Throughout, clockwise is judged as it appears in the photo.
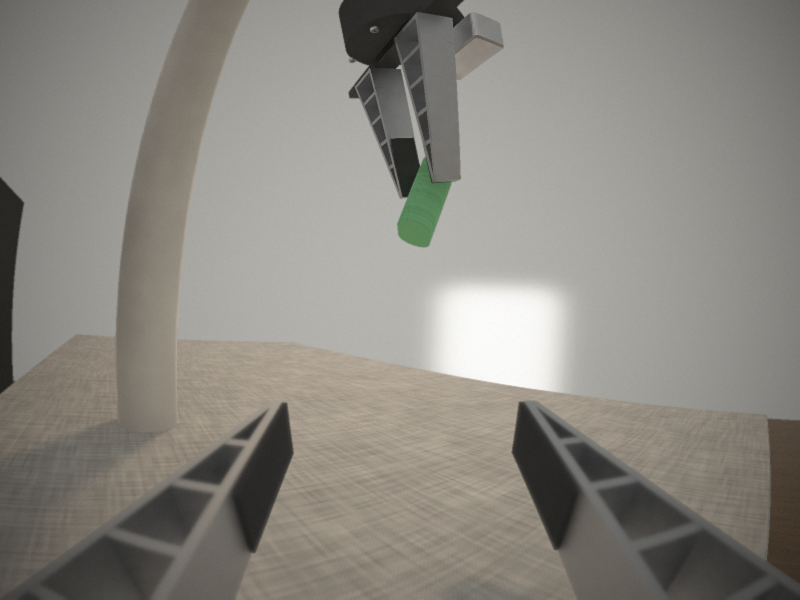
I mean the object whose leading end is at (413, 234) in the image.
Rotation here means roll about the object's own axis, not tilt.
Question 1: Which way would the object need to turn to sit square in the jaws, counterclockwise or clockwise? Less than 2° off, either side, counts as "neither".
Clockwise
